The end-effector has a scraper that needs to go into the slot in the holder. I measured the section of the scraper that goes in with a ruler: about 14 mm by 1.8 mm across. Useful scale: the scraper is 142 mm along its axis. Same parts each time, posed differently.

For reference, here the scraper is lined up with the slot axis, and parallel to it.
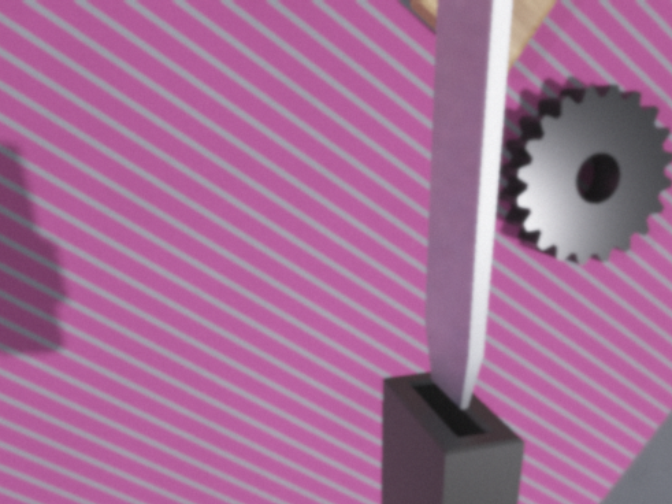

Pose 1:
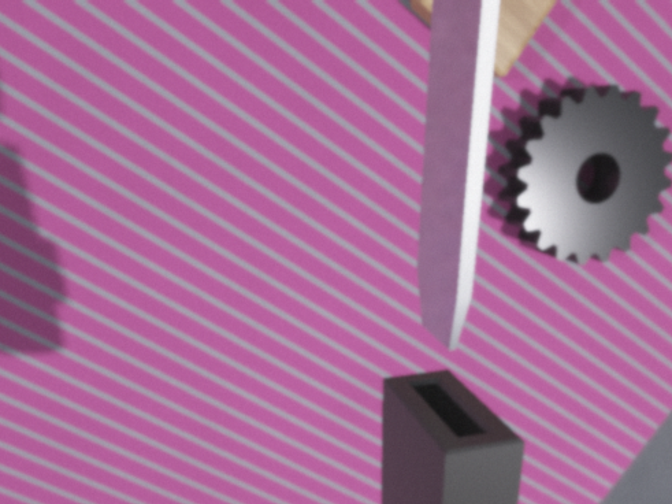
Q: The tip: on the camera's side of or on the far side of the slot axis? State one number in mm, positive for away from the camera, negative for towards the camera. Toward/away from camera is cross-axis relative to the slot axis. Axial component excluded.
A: 7.9
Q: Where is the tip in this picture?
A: [438, 337]
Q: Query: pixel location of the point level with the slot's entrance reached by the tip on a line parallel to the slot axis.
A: [435, 379]
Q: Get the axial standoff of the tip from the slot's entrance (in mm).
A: 6.5 mm

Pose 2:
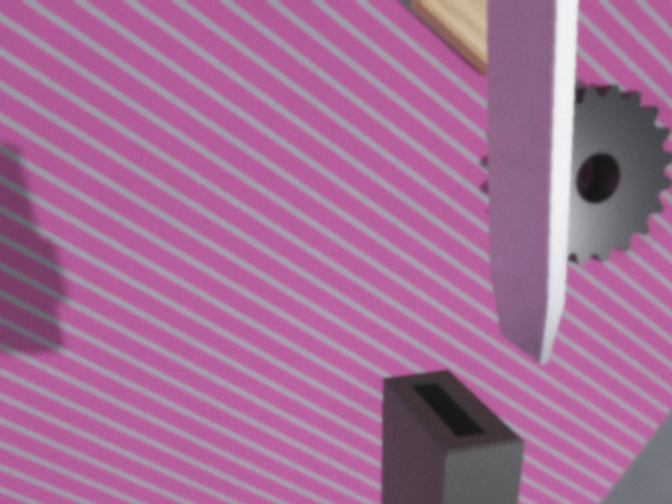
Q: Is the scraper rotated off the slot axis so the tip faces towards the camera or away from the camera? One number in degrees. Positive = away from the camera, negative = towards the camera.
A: 3
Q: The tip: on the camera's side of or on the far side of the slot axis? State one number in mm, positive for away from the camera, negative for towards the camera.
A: -3.6
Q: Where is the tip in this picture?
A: [522, 348]
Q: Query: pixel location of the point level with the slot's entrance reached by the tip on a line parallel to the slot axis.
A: [514, 423]
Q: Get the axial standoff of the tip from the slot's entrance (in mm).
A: 10.2 mm

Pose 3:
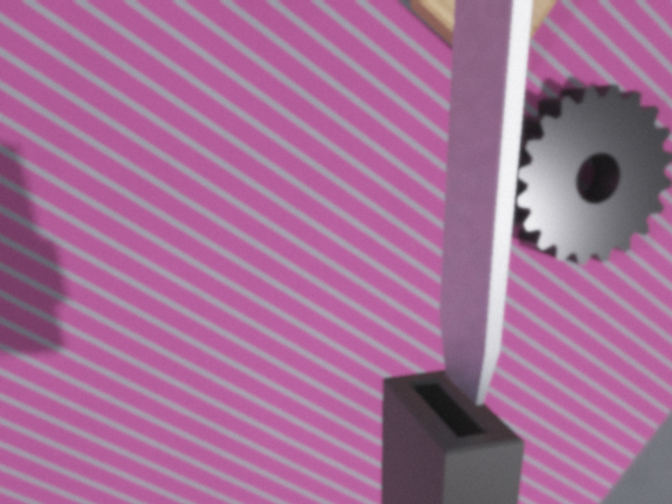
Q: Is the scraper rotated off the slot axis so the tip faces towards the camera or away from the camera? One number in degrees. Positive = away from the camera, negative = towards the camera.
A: 0
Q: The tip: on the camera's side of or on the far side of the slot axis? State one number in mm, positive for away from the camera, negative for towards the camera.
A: 0.6
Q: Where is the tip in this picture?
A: [463, 389]
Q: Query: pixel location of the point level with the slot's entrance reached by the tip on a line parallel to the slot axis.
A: [462, 404]
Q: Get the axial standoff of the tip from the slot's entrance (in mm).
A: 2.2 mm

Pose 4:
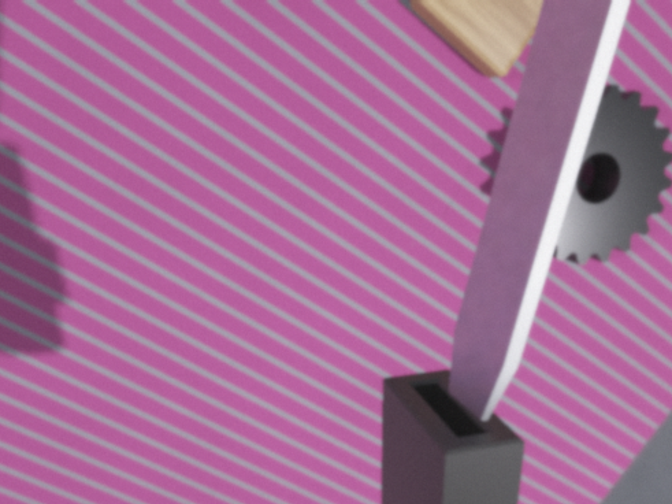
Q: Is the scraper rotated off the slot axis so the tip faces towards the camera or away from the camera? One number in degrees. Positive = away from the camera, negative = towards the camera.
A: -9
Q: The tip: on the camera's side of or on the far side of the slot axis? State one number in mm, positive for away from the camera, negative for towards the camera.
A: -0.8
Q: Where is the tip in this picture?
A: [467, 405]
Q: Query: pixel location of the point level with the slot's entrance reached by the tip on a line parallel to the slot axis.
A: [466, 408]
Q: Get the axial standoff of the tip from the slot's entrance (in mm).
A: 0.5 mm

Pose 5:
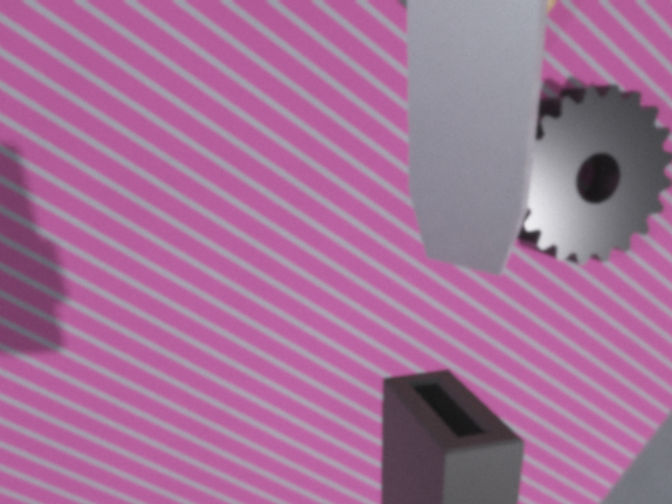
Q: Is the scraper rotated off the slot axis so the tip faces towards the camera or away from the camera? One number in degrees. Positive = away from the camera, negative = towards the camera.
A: 11
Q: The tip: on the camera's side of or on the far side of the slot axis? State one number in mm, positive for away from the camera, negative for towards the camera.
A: -2.5
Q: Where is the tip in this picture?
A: [463, 265]
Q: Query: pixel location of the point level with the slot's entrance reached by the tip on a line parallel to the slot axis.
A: [454, 413]
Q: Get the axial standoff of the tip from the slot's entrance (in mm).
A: 19.8 mm

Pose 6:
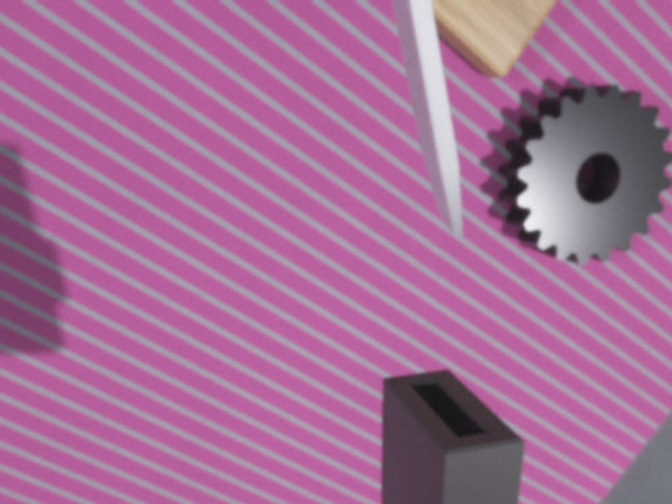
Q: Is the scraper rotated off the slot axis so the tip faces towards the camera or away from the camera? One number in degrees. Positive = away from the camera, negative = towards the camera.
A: 5
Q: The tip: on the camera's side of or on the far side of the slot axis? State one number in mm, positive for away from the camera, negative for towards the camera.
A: -1.5
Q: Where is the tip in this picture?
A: [450, 223]
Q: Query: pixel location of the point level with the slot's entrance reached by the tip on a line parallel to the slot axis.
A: [440, 409]
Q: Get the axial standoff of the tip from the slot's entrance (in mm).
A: 24.4 mm
